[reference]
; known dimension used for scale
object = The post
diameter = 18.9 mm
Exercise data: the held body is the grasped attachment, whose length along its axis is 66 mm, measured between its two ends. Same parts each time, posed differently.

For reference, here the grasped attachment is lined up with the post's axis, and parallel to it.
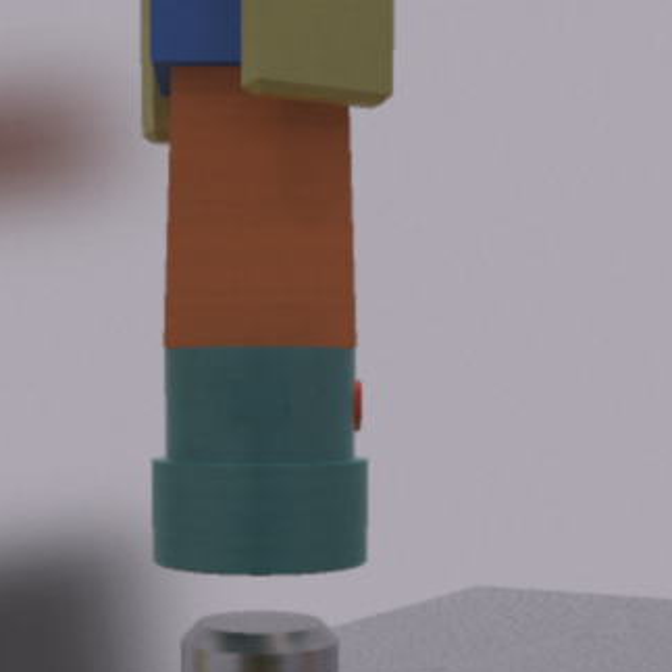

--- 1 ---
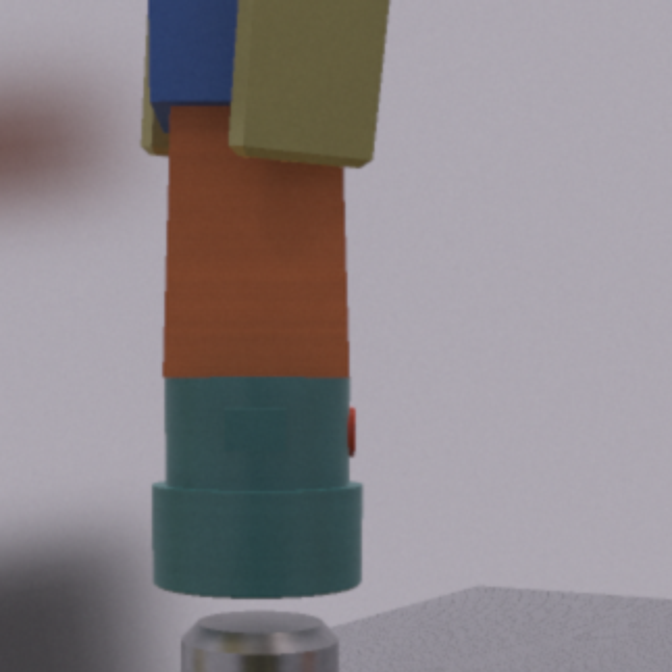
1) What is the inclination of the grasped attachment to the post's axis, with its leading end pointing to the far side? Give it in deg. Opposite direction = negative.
0
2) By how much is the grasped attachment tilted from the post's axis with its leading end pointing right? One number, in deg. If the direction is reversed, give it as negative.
0

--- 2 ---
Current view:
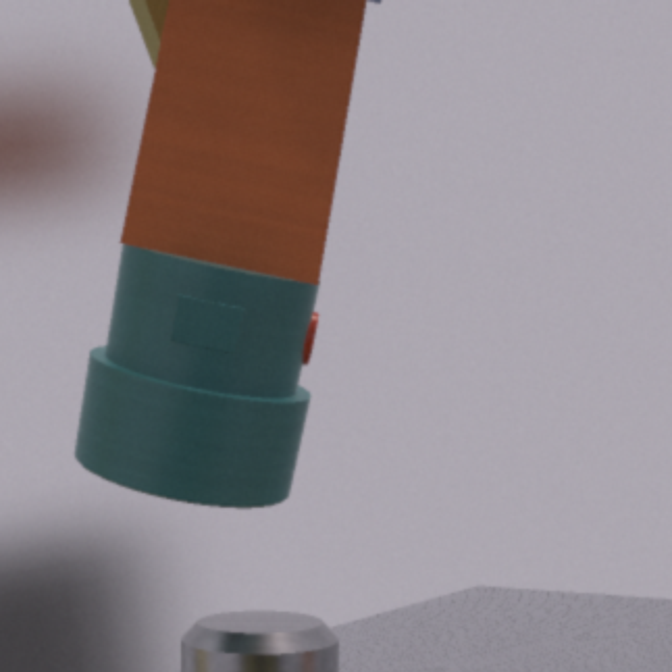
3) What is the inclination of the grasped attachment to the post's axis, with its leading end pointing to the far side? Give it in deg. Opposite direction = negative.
+10
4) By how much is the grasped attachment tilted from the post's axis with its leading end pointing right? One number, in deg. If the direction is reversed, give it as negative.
-11
